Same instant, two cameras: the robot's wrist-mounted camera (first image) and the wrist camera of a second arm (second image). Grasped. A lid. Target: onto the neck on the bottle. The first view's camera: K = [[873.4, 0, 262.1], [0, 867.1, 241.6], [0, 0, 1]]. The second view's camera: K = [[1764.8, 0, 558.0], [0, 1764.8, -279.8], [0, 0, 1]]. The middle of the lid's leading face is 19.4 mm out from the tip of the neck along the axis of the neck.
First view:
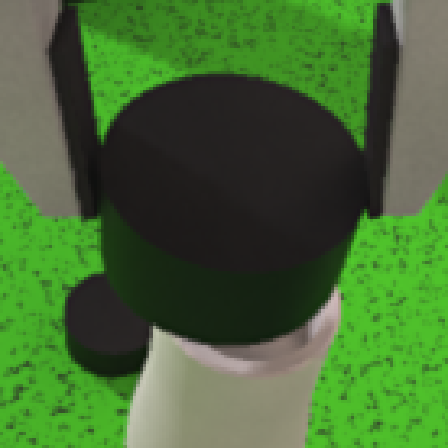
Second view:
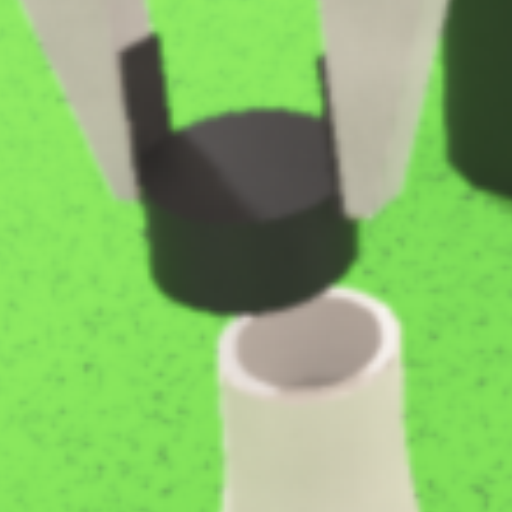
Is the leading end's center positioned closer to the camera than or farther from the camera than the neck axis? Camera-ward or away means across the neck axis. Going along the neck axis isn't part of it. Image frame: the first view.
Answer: closer

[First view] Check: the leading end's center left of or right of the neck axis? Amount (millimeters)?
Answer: left, 6.1 mm

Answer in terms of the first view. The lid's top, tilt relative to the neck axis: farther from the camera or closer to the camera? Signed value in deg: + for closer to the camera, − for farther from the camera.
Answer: 0.1
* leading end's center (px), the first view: [222, 244]
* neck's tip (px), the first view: [250, 294]
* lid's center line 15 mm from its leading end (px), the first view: [234, 177]
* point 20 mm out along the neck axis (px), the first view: [268, 221]
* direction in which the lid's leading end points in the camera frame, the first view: [-0.14, 0.61, 0.78]
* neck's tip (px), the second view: [309, 340]
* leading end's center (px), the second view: [255, 252]
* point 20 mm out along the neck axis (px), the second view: [304, 243]
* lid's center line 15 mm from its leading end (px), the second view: [249, 176]
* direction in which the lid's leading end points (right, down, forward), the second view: [0.01, 0.95, 0.31]
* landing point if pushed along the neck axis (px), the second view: [261, 347]
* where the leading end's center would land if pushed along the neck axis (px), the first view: [209, 314]

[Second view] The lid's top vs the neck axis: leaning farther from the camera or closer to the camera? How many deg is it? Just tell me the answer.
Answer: farther, 0.2 degrees

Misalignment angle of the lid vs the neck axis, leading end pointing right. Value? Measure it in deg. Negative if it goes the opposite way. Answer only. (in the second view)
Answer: 0.4
